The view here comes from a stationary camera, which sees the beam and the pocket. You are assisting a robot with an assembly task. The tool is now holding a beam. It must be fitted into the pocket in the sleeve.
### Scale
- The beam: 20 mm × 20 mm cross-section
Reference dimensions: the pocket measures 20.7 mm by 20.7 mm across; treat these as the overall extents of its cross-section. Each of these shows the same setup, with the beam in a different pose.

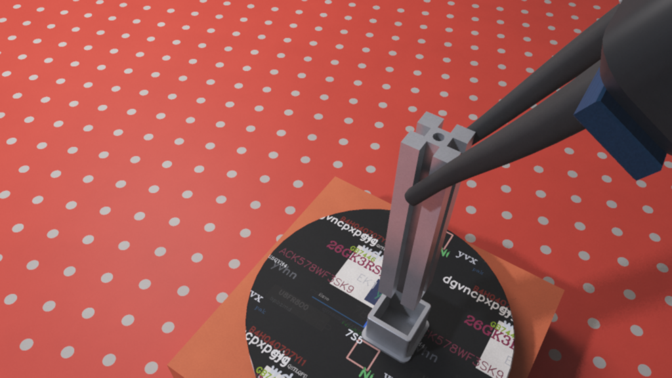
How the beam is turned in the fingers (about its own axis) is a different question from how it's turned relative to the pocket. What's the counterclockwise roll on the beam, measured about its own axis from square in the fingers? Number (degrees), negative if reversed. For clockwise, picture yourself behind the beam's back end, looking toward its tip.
0
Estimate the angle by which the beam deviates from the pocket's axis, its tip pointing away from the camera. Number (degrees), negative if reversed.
0
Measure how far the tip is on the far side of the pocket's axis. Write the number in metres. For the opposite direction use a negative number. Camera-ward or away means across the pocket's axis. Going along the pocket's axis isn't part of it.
0.0000
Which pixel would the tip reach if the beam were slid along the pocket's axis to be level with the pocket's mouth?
[399, 310]
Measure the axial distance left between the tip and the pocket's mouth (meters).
0.0253 m

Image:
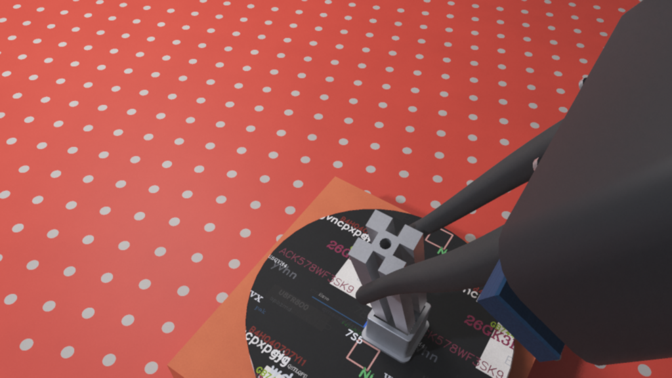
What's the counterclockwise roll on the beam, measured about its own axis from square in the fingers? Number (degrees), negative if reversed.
0
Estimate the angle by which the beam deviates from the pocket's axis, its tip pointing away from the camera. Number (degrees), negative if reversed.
18
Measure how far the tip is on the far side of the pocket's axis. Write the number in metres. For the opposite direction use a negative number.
-0.0001
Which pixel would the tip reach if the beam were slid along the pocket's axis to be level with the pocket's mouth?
[400, 311]
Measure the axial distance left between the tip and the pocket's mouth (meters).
0.0034 m

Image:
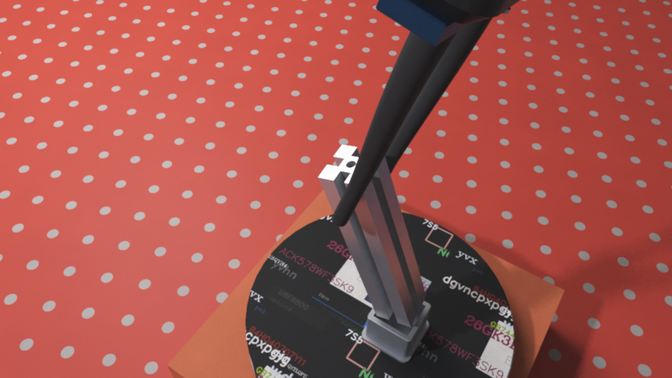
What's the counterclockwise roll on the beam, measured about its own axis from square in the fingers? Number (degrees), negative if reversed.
-3
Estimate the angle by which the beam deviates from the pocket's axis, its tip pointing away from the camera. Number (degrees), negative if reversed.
-1
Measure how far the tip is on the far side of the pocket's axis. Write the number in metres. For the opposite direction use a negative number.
-0.0001
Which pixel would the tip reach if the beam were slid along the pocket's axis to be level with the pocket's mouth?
[400, 311]
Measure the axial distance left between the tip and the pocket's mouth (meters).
0.0058 m

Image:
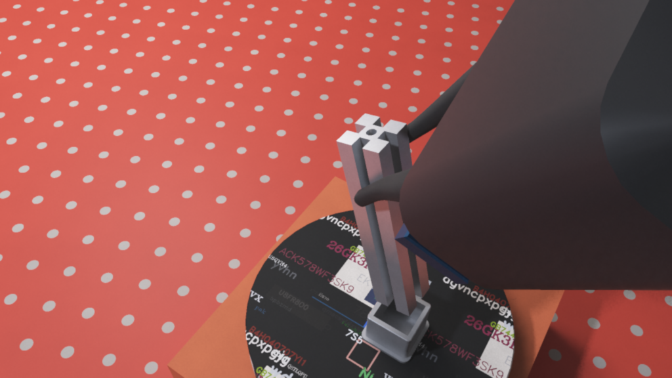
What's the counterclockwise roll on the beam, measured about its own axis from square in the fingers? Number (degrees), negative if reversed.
1
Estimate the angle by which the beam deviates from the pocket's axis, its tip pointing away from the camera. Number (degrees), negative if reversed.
-5
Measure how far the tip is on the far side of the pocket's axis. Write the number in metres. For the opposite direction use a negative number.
0.0001
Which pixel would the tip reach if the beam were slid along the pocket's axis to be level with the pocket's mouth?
[399, 310]
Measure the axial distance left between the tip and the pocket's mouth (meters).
0.0171 m

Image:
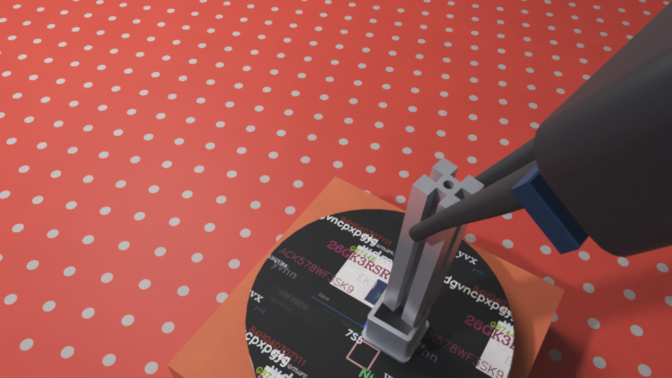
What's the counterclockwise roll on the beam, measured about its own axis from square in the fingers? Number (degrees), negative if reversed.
0
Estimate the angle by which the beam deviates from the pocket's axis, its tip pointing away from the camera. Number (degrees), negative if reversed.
3
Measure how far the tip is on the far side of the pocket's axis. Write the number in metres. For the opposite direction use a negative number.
0.0048
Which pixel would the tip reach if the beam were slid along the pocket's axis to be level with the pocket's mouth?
[408, 305]
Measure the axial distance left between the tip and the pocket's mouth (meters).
0.0026 m

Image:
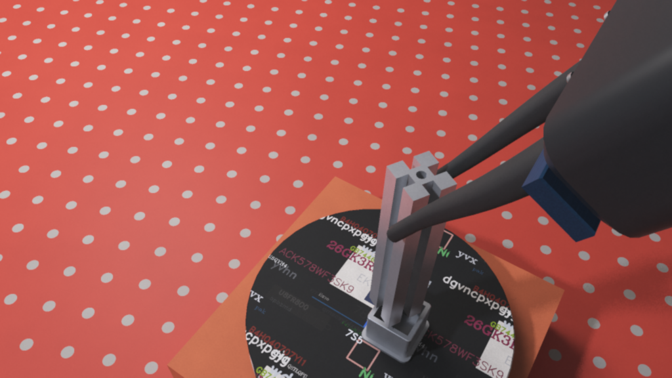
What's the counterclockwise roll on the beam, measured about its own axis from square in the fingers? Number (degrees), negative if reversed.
-30
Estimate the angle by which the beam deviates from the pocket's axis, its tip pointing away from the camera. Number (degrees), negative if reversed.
0
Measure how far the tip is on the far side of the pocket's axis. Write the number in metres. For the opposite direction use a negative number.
0.0012
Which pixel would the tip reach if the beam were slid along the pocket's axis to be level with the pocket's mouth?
[394, 307]
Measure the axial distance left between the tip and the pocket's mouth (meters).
0.0029 m

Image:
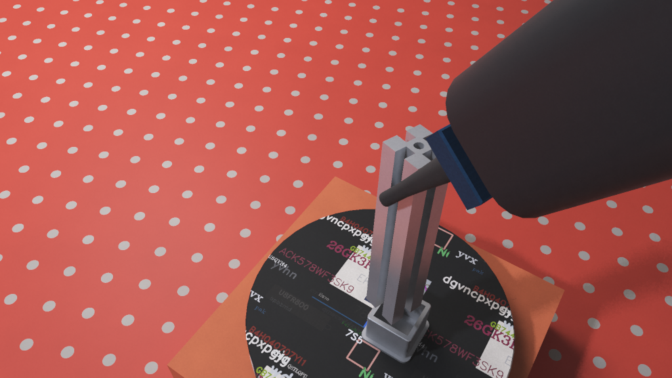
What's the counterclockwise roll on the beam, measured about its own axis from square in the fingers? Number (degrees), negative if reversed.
0
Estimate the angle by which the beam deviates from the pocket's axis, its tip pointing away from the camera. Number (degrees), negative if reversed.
-6
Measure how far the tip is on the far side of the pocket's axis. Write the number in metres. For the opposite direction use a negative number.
-0.0029
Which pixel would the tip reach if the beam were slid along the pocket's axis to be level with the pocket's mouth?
[391, 313]
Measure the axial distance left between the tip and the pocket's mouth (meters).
0.0127 m

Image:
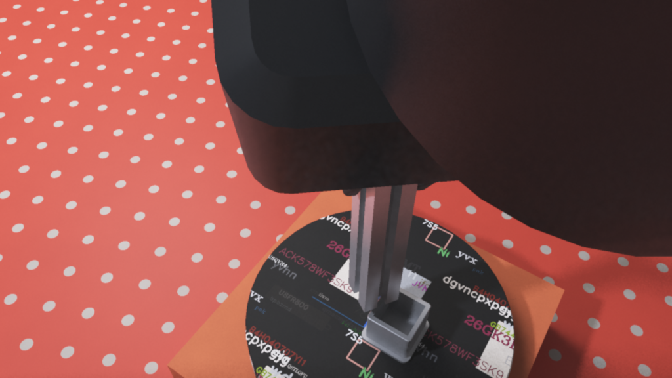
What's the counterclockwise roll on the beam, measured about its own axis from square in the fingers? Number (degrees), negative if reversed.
16
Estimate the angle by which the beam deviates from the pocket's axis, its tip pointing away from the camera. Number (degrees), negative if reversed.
-2
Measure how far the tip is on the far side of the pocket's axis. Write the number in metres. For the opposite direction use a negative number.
0.0061
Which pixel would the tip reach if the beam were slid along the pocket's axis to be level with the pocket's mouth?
[372, 295]
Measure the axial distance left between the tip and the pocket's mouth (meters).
0.0045 m
